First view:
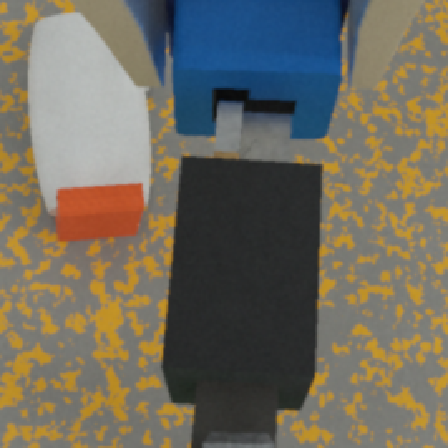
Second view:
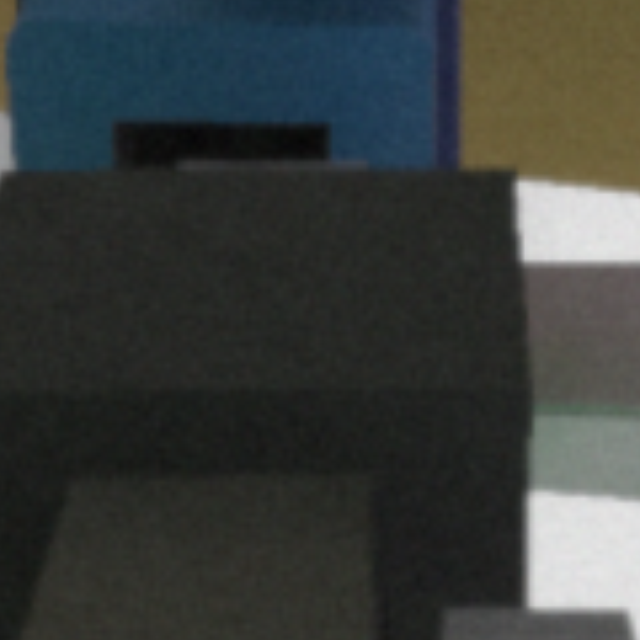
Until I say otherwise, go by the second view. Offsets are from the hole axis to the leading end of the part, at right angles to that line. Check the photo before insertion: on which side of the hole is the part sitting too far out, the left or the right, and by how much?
The right, 3 mm
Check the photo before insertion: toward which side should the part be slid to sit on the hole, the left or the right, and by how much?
The left, 3 mm
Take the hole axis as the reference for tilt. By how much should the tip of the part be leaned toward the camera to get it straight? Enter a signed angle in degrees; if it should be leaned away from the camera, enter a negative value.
3°
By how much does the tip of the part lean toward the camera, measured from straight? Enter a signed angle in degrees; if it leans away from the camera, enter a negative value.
-3°
